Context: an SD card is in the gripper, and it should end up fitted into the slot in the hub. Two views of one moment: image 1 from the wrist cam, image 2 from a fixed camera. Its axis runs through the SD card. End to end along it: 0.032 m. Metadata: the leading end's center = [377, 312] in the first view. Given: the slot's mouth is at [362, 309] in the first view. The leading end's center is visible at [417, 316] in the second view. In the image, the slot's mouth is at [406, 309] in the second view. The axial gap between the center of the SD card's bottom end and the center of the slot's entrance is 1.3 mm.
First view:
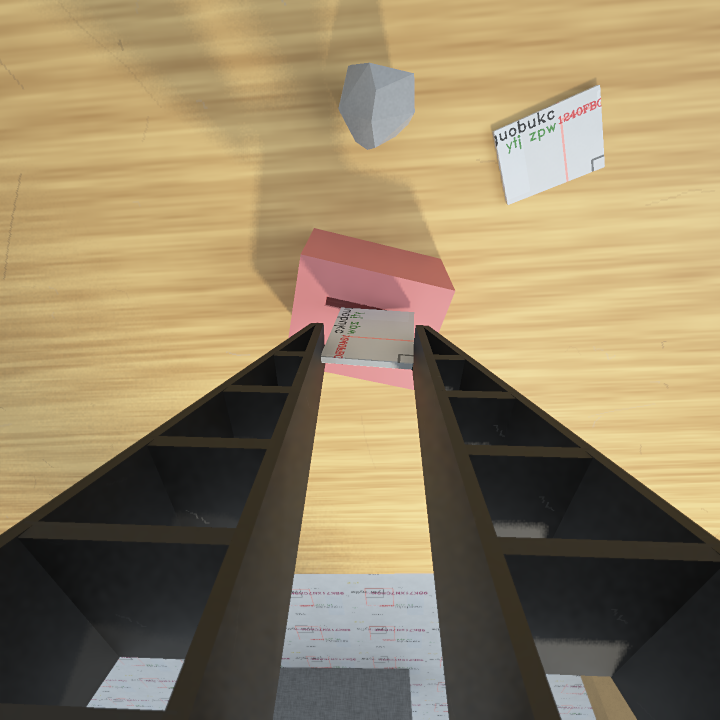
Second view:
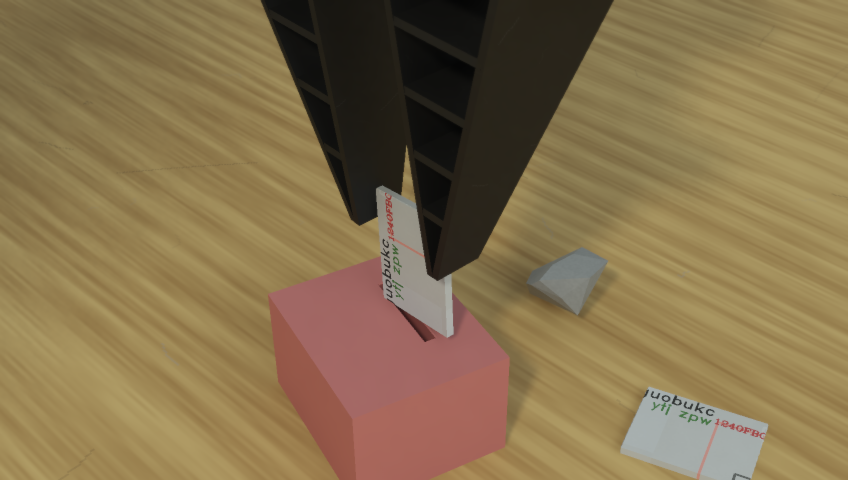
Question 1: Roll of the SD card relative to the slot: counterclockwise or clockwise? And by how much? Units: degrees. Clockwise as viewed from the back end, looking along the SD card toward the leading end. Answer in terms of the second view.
Counterclockwise, 12.6°
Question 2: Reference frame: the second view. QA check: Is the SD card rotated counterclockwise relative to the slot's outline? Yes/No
Yes
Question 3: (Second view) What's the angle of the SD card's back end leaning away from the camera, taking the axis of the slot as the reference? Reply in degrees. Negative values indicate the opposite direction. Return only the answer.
5.7
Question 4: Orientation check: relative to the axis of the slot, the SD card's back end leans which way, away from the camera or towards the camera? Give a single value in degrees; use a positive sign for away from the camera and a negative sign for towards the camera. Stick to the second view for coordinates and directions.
5.7
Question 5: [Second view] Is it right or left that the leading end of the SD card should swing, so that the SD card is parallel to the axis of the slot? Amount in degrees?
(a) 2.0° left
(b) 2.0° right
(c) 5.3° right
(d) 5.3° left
a
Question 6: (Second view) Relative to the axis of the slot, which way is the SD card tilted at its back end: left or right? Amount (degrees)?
Left, 2.0°
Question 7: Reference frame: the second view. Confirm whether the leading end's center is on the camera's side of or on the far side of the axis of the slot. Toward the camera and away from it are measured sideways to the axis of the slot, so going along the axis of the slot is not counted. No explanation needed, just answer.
Camera's side
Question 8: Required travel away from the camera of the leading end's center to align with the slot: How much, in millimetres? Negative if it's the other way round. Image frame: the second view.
4
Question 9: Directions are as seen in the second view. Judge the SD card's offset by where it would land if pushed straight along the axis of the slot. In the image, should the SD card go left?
Yes
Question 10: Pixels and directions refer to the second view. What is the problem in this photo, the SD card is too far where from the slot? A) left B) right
B
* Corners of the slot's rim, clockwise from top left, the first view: [326, 297], [400, 313], [397, 321], [325, 305]
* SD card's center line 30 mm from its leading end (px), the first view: [367, 359]
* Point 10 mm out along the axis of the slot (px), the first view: [361, 323]
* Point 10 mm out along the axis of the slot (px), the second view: [405, 279]
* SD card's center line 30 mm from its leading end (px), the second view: [411, 211]
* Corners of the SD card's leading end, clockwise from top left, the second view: [383, 298], [390, 294], [453, 334], [447, 338]
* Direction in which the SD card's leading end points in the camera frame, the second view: [0.04, 0.86, 0.51]
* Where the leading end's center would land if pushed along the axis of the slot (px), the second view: [417, 320]
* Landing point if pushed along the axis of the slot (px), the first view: [377, 310]
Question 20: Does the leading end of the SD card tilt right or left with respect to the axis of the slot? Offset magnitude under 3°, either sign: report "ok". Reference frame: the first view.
Right
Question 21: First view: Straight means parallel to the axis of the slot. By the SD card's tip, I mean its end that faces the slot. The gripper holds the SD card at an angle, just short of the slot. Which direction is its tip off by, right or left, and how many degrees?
Right, 5.6 degrees
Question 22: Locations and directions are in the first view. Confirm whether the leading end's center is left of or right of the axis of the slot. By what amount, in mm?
Right, 5 mm
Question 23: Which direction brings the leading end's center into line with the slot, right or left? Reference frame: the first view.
Left
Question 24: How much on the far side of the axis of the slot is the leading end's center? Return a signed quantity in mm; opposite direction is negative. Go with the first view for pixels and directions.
0
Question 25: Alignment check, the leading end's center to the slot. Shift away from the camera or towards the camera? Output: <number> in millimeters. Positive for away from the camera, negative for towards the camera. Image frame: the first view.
0
